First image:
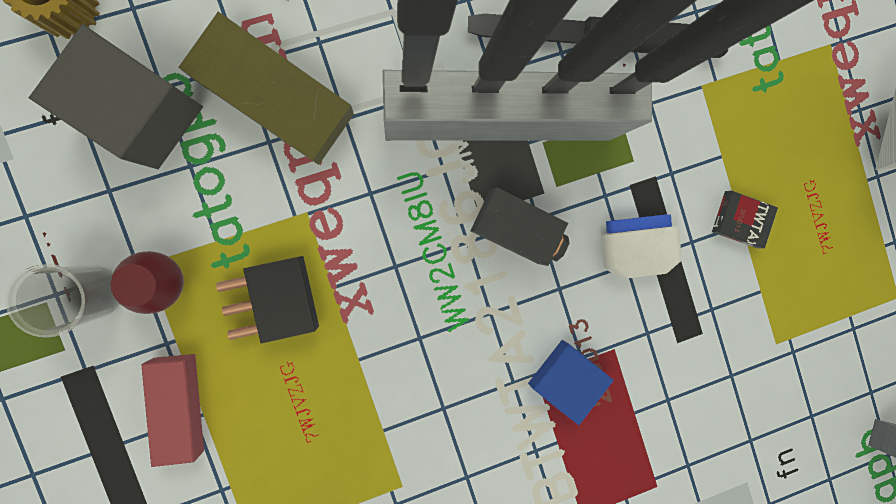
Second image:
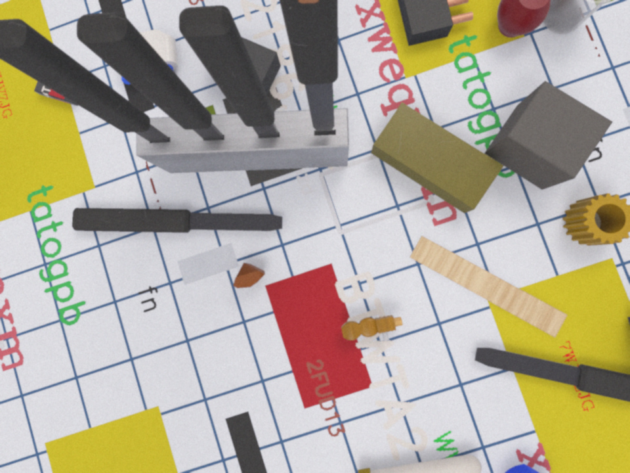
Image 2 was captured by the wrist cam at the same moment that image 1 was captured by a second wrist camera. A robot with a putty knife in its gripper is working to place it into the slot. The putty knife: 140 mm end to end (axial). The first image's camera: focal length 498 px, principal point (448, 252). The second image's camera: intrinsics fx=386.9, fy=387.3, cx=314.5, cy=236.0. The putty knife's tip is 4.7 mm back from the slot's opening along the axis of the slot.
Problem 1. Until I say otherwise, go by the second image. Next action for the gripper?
It's lined up and straight, so push it straight in.
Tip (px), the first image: (414, 85)
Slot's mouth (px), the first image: (413, 88)
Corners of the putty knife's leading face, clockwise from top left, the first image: (405, 83), (424, 83), (424, 86), (405, 86)
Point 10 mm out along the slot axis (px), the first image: (414, 81)
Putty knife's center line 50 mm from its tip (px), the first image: (421, 37)
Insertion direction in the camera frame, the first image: [-0.11, -0.03, 0.99]
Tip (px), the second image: (324, 129)
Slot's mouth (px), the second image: (324, 132)
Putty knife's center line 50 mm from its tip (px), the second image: (319, 87)
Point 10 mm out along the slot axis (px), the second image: (324, 126)
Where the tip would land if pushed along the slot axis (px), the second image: (324, 132)
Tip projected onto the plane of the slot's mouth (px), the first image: (414, 88)
